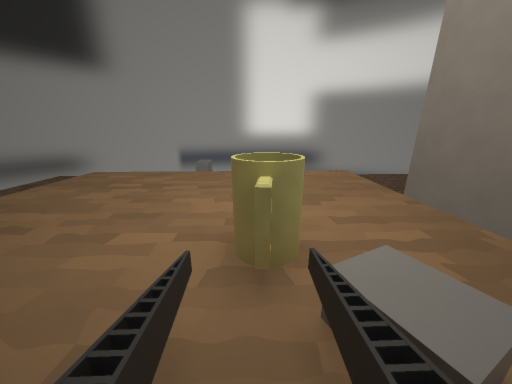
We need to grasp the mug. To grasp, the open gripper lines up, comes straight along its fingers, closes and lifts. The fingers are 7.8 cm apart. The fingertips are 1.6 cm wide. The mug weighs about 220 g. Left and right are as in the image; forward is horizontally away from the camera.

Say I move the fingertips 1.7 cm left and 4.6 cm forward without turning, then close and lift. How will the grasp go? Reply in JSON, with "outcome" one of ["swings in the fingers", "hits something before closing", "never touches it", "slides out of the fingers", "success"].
{"outcome": "success"}
